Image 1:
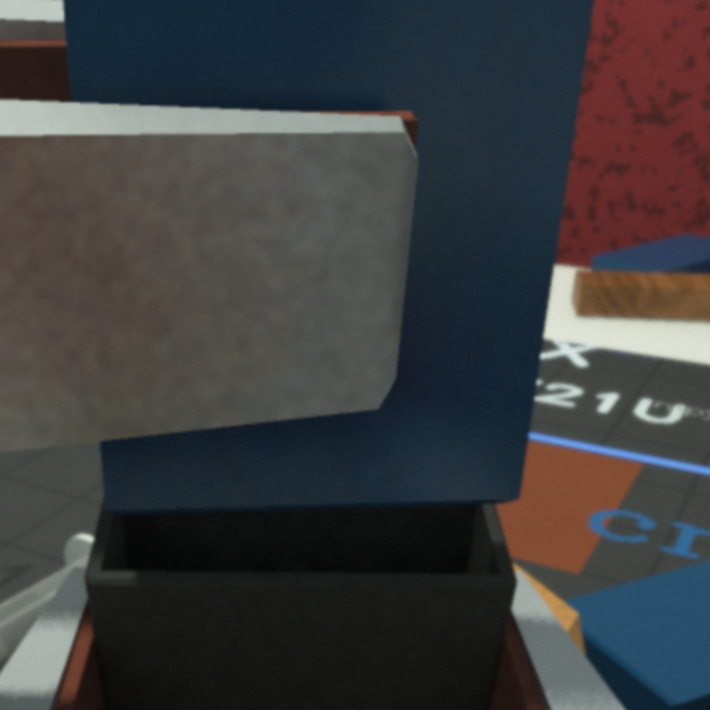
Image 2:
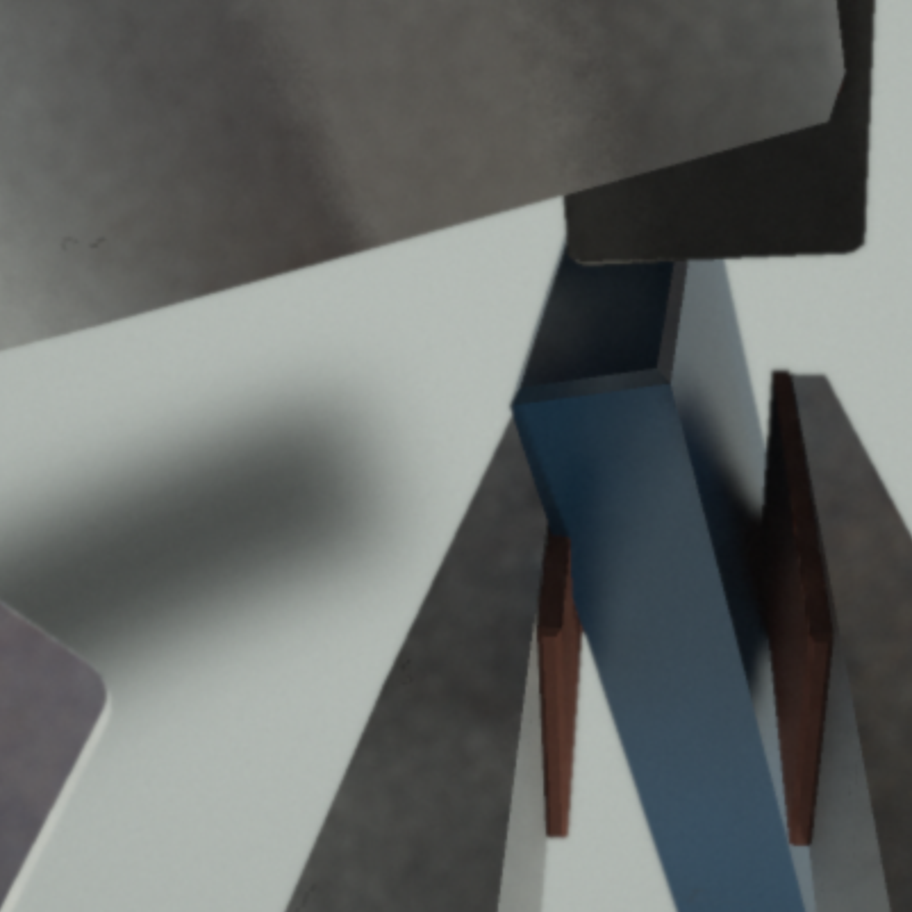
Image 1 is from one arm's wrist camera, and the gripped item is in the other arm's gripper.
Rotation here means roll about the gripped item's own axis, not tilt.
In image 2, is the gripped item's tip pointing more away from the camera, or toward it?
Toward

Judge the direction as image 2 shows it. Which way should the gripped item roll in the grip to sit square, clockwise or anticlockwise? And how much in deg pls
5 deg anticlockwise

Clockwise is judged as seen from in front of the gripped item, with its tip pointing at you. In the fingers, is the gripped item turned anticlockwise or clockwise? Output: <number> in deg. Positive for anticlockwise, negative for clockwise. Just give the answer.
-5

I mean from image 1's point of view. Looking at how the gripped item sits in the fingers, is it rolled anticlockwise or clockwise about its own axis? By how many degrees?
5 deg anticlockwise
